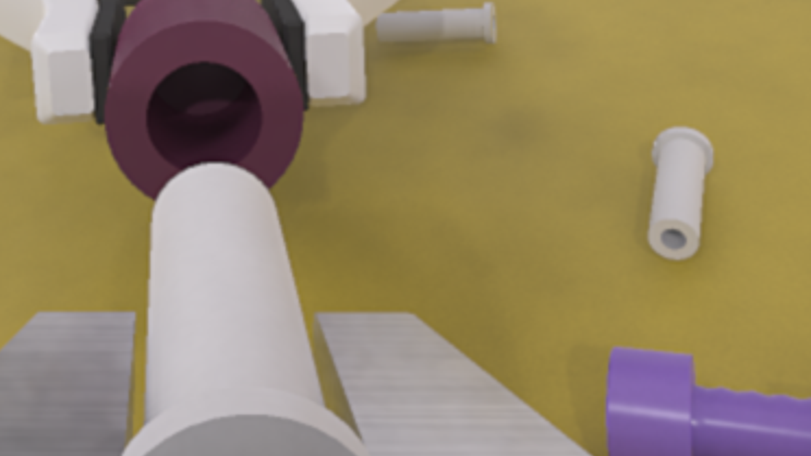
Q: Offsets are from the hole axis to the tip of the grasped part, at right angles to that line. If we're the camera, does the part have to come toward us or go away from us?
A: away from us

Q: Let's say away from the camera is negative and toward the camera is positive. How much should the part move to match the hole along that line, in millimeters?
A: -1 mm

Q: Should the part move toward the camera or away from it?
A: away
